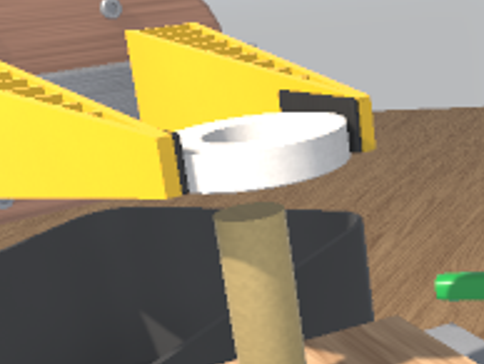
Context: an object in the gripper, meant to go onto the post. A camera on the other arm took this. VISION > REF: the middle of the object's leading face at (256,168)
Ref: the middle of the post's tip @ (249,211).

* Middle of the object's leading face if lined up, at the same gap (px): (242,169)
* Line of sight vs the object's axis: 78°
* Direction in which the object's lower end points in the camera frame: [0.10, 0.93, 0.36]
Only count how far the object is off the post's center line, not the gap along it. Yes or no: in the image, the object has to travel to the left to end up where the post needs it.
Yes
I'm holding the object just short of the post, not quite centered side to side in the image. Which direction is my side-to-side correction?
Leftward.
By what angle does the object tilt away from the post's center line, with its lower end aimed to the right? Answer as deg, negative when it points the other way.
1
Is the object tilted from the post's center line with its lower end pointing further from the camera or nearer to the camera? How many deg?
0°
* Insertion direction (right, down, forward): [0.09, 0.93, 0.35]
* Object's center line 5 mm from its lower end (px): (251,138)
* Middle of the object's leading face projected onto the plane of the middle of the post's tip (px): (262,210)
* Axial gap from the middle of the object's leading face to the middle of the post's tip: 7 mm
